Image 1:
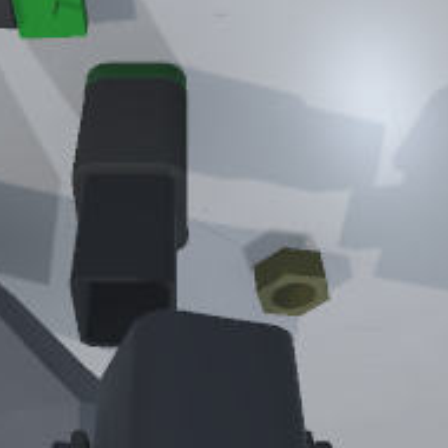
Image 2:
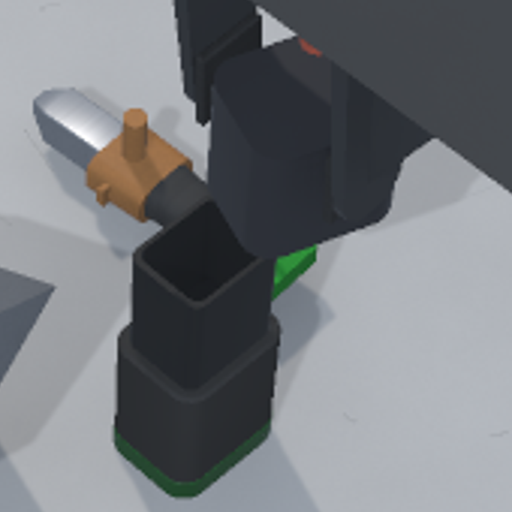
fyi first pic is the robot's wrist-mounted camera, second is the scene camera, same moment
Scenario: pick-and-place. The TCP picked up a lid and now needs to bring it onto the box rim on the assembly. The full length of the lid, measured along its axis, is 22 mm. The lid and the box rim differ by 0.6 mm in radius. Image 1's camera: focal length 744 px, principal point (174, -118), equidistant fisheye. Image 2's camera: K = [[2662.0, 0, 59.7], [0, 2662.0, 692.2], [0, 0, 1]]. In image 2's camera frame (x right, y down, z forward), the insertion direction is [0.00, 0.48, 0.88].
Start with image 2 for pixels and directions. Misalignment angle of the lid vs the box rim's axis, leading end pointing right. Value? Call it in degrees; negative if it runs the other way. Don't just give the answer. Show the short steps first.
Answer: Leading end at (298, 192)
20 mm back along its center line: (309, 100)
If it were straight, that would be at (309, 100)
The difference has a component of 0.0 px left
At about 7.17 px/mm, that's 0.0 / 7.17 = 0.0 mm
Its tail end leans asin(0.0 / 20) = 0° that way
Final answer: 0

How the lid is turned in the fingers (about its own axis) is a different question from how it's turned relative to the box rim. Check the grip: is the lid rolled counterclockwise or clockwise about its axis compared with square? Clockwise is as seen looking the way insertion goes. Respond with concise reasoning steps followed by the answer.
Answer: Across its leading end, its midline runs from (224, 218) to (371, 166)
Square in the fingers, that would run from (240, 237) to (354, 148)
So it's rolled about 20° clockwise
Final answer: Clockwise

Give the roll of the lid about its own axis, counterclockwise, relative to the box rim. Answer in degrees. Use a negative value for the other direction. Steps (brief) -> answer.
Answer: Across its leading end, its midline runs from (224, 218) to (371, 166)
Matched to the box rim, that would run from (240, 237) to (354, 149)
So it's rolled about 20° clockwise
Final answer: -20

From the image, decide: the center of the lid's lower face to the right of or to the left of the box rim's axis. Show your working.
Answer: Leading end at (298, 192), box rim at (205, 249)
Gap along the axis ≈ 14.3 mm
Pushed straight on, it lands at (291, 253)
Its miss has a component of 85.4 px right
Scale that way ≈ 6.63 px/mm
Offset = 85.4 / 6.63 = 12.9 mm
Final answer: Right

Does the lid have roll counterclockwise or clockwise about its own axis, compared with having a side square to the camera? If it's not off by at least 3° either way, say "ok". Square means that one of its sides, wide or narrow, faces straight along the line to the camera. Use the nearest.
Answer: Counterclockwise

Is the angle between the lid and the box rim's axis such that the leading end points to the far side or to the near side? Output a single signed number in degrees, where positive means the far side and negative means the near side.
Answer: 0
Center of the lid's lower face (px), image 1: (192, 365)
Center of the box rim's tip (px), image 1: (125, 314)
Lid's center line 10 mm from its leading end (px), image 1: (193, 433)
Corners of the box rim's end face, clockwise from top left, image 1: (67, 275), (175, 277), (177, 348), (81, 346)
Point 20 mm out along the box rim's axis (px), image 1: (118, 432)
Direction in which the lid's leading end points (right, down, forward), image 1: [0.00, -0.37, 0.93]
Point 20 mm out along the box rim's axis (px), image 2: (212, 163)
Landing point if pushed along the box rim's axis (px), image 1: (190, 279)
